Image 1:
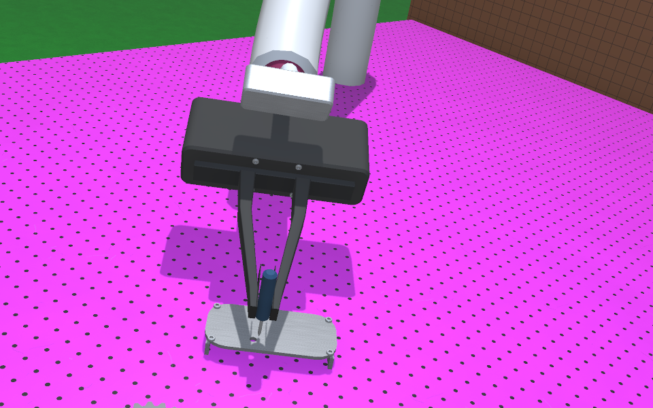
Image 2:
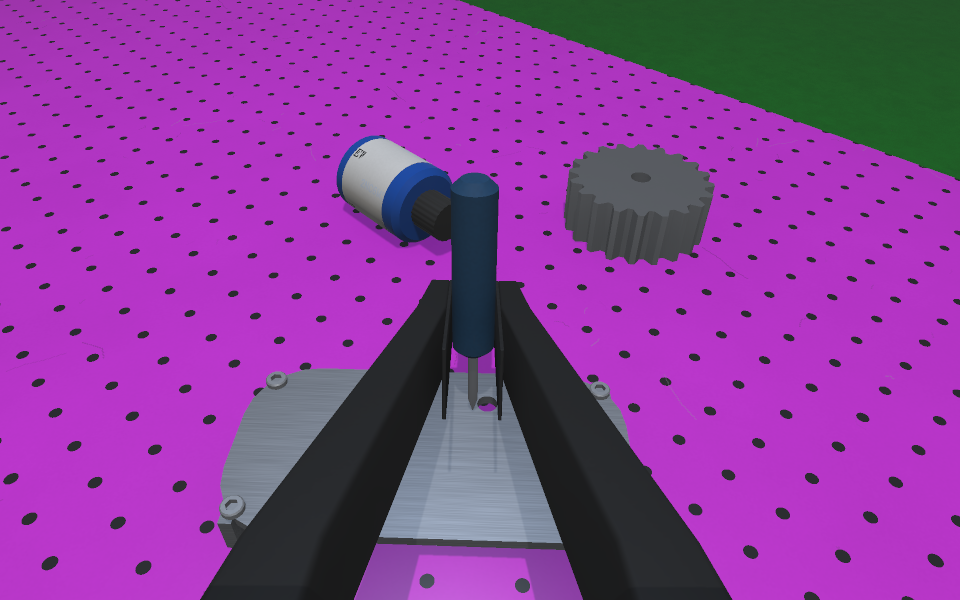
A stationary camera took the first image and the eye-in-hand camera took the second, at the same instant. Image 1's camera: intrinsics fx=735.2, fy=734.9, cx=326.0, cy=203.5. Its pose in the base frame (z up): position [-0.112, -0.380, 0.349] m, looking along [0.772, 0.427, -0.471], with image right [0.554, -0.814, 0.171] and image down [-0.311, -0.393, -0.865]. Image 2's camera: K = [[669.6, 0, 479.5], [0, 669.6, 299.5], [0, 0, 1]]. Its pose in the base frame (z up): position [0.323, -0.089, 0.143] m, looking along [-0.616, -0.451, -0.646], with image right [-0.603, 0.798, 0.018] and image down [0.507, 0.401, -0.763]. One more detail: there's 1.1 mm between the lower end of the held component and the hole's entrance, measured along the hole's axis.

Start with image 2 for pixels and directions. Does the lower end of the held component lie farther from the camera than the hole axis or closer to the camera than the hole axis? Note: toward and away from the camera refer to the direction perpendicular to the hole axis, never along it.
Closer
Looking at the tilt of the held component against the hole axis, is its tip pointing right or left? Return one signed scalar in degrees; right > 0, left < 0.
0
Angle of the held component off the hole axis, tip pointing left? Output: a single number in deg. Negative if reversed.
0
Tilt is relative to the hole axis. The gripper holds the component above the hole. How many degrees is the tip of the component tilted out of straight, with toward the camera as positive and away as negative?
+8°
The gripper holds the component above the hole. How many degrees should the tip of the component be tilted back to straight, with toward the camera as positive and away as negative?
-8°
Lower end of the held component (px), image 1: [258, 336]
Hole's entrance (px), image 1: [253, 339]
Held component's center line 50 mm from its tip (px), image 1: [268, 284]
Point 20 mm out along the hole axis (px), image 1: [256, 316]
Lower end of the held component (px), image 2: [472, 409]
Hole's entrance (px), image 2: [487, 403]
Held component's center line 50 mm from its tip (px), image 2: [474, 229]
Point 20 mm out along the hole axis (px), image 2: [489, 347]
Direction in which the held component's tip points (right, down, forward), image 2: [-0.01, 0.84, 0.54]
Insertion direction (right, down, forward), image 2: [-0.02, 0.76, 0.65]
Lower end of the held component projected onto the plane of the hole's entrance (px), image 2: [472, 412]
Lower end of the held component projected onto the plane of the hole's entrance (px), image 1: [258, 337]
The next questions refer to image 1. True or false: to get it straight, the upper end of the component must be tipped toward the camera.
False
